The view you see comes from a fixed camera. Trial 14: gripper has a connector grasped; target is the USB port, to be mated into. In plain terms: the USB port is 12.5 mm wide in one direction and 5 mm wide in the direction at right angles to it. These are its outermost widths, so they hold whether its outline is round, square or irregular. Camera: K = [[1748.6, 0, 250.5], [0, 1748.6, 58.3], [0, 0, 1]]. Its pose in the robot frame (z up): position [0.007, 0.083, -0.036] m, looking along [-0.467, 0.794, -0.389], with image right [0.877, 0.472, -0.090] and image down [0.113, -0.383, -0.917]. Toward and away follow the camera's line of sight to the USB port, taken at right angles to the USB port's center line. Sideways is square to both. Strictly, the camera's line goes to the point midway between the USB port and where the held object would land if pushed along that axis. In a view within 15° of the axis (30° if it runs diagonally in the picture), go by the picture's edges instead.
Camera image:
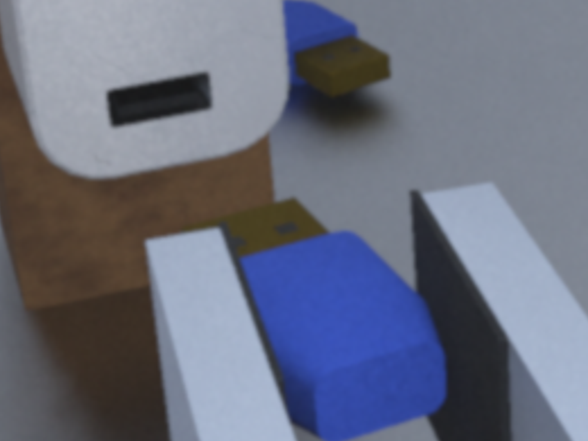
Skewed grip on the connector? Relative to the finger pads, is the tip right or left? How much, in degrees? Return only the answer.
left, 11°

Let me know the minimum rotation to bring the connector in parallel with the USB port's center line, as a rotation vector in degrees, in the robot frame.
[0, 0, -7]

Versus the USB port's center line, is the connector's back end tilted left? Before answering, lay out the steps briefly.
Tip at [240, 231]
30 mm back along its center line: [374, 384]
If it were straight, that would be at [332, 396]
The difference has a component of 42.0 px right
At about 12.3 px/mm, that's 42.0 / 12.3 = 3.4 mm
Its back end leans asin(3.4 / 30) = 7° that way, so its tip points left
Answer: no

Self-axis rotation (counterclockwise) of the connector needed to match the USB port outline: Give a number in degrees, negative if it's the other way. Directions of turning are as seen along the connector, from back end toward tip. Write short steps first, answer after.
Across its tip, its midline runs from [182, 247] to [297, 215]
Matched to the USB port, that would run from [182, 247] to [297, 215]
So it's rolled about 0°
Answer: 0

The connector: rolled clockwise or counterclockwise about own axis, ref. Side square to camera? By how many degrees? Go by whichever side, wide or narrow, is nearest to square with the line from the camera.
clockwise, 30°

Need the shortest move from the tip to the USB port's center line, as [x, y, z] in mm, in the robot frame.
[0.1, 0.1, -2.4]

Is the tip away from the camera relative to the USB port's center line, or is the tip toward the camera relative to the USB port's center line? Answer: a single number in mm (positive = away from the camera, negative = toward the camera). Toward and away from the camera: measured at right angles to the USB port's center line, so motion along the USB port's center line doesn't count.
-2.3

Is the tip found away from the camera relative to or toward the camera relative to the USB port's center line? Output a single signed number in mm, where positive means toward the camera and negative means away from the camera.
2.3

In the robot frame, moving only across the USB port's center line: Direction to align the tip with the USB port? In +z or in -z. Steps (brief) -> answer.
Move right ≈ -0.7 mm, along [0.69, 0.64, 0.34]
Move away from the camera ≈ 2.3 mm, along [0.25, 0.24, -0.94]
z: -0.7 × 0.34 + 2.3 × -0.94 = -2.4 mm
Answer: -z
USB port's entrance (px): [159, 99]
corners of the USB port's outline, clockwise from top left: [105, 90], [209, 70], [213, 109], [110, 128]
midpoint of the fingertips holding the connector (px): [327, 318]
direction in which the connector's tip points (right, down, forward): [-0.37, -0.33, 0.87]
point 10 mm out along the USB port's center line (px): [178, 133]
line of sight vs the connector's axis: 33°
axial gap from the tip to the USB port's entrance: 39.3 mm
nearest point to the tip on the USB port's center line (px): [243, 252]
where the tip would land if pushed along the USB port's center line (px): [156, 81]
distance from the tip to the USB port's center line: 2.4 mm
